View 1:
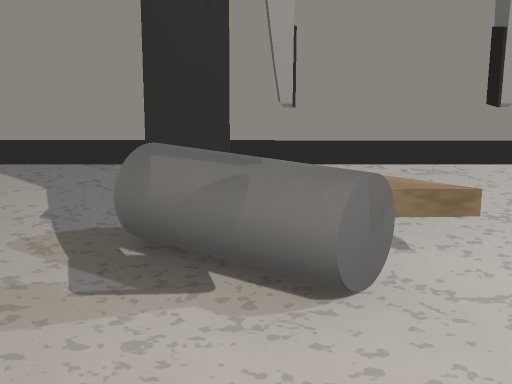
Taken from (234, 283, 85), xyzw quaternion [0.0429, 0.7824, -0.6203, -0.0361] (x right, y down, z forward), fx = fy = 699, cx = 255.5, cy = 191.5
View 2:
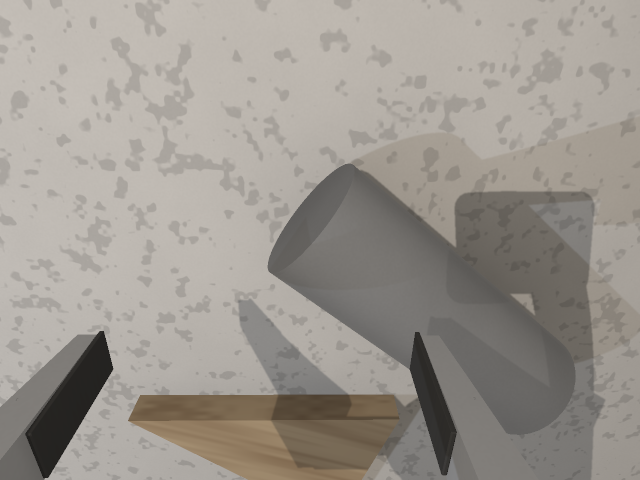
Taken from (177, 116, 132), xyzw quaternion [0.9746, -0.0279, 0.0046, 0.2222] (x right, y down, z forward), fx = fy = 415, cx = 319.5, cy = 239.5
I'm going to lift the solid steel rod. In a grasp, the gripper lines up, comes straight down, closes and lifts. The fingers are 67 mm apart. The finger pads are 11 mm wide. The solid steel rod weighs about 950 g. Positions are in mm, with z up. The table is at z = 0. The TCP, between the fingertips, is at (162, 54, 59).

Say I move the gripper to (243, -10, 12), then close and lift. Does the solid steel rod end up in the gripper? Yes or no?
No

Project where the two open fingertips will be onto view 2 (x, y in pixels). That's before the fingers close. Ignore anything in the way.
(415, 386) and (584, 386)

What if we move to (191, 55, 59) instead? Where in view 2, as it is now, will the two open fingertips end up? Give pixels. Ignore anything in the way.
(239, 341) and (540, 342)

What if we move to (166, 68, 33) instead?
(153, 241) and (406, 243)

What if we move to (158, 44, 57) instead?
(109, 378) and (391, 378)

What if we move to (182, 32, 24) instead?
(237, 325) and (445, 326)

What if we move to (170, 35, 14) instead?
(207, 304) and (403, 305)

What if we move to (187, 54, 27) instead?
(243, 269) and (471, 271)
